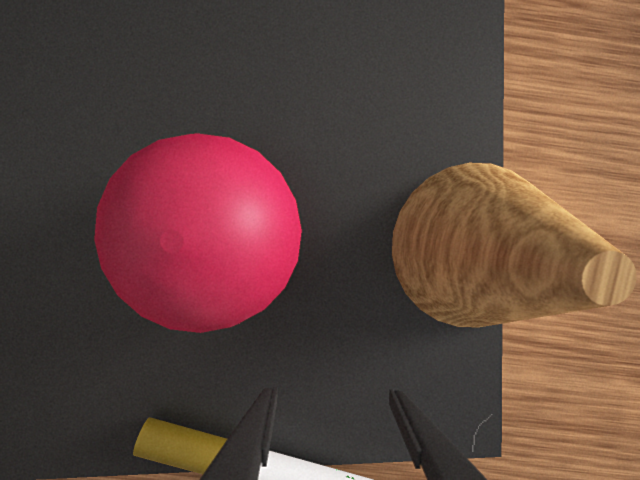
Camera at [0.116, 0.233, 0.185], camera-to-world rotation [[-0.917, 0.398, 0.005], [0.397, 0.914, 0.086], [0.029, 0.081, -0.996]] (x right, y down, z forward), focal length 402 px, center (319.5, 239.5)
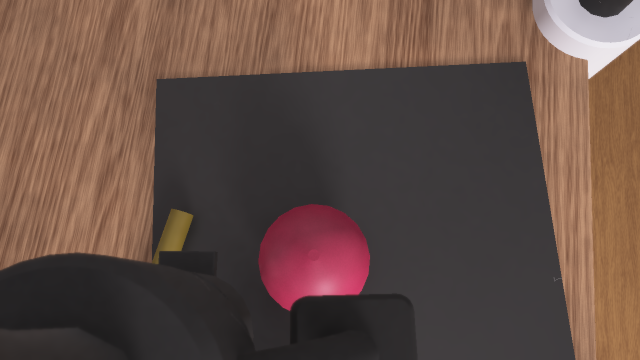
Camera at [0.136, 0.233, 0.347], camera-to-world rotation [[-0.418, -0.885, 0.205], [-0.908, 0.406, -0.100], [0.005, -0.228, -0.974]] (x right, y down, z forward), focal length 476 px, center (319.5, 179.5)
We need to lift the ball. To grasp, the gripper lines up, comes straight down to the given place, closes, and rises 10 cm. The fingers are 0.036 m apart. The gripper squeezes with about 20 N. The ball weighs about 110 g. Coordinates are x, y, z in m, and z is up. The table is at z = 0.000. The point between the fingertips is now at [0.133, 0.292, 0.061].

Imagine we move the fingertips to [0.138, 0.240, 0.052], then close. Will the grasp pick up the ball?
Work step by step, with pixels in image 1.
Open fingertips: [200, 249] and [309, 252]
Their height above the table: 0.052 m
Way in: a finger hits the ball at [179, 248].
Answer: No.

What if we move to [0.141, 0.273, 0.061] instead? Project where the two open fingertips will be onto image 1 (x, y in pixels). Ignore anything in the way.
[229, 353] and [342, 356]
